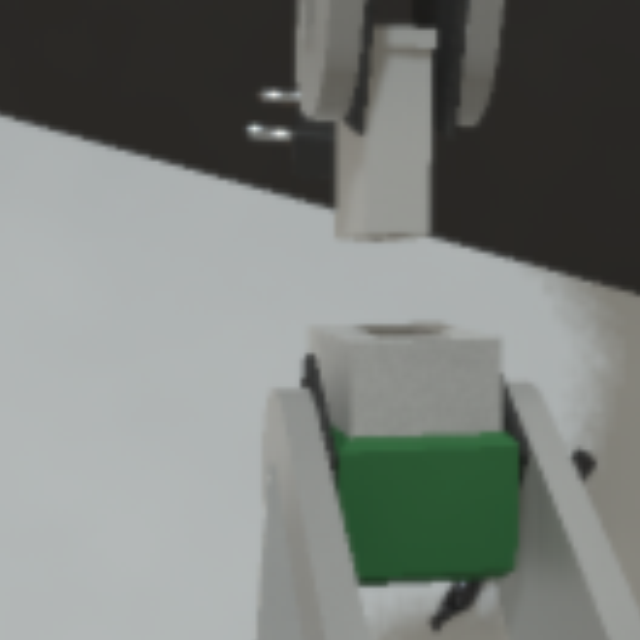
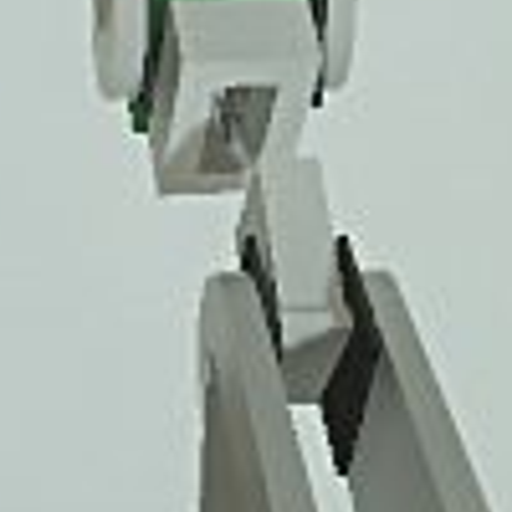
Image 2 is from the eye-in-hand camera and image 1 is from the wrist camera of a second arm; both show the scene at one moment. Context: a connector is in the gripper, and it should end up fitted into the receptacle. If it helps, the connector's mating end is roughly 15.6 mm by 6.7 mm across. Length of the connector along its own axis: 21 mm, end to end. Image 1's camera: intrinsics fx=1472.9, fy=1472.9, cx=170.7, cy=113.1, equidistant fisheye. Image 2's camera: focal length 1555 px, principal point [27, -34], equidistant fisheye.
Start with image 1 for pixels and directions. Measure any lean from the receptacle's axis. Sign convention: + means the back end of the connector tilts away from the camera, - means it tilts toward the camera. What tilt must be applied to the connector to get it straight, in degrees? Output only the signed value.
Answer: -3
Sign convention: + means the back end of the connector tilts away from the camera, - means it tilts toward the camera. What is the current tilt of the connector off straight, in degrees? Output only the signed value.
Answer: +3
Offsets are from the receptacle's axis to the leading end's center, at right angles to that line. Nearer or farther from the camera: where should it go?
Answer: farther
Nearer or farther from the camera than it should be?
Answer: nearer
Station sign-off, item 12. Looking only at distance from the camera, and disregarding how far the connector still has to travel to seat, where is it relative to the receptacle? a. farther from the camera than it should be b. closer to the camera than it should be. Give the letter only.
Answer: b
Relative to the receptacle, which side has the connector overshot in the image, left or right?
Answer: Left
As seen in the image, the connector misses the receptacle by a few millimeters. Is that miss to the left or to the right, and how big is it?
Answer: To the left, 2.0 mm
